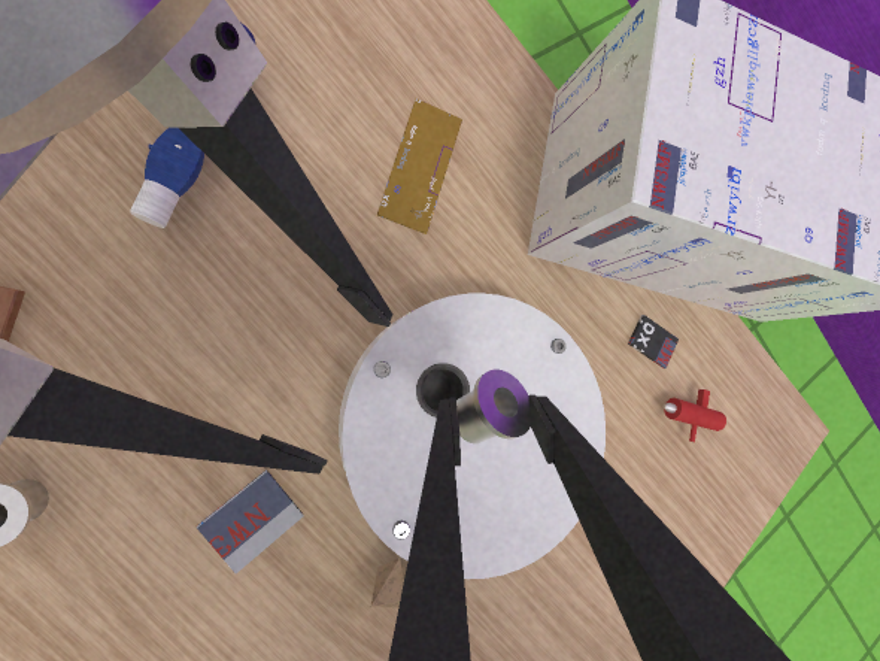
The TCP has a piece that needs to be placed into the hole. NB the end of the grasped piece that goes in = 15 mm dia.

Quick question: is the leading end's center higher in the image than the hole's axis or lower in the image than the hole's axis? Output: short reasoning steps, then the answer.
Leading end at (470, 419), hole at (444, 390)
Gap along the axis ≈ 34.8 mm
Pushed straight in, it lands at (438, 409)
Its miss has a component of 19.2 px down in the image
Scale that way ≈ 2.57 px/mm
Offset = 19.2 / 2.57 = 7.5 mm
Final answer: Lower

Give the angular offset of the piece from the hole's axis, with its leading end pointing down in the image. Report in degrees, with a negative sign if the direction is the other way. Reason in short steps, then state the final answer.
Leading end at (470, 419)
10 mm back along its center line: (491, 409)
If it were straight, that would be at (483, 424)
The difference has a component of 15.7 px up in the image
At about 3.44 px/mm, that's 15.7 / 3.44 = 4.6 mm
Its back end leans asin(4.6 / 10) = 27° that way, so its leading end points down in the image
Final answer: +27

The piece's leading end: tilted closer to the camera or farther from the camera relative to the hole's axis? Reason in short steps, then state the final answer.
Leading end at (470, 419)
10 mm back along its center line: (491, 409)
If it were straight, that would be at (483, 424)
The difference has a component of 6.4 px farther from the camera
At about 3.18 px/mm, that's 6.4 / 3.18 = 2.0 mm
Its back end leans asin(2.0 / 10) = 12° that way, so its leading end points closer to the camera
Final answer: Closer

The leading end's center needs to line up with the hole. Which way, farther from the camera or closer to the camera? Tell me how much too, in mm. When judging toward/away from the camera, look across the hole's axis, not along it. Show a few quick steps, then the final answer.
Leading end at (470, 419), hole at (444, 390)
Gap along the axis ≈ 34.8 mm
Pushed straight in, it lands at (438, 409)
Its miss has a component of 0.8 px closer to the camera
Scale that way ≈ 2.44 px/mm
Offset = 0.8 / 2.44 = 0.3 mm
Final answer: 0.3 mm farther
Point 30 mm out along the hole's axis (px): (471, 395)
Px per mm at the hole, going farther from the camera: 2.4
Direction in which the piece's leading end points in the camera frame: [-0.51, 0.45, 0.73]
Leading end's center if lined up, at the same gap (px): (477, 396)
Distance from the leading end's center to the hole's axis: 7.5 mm
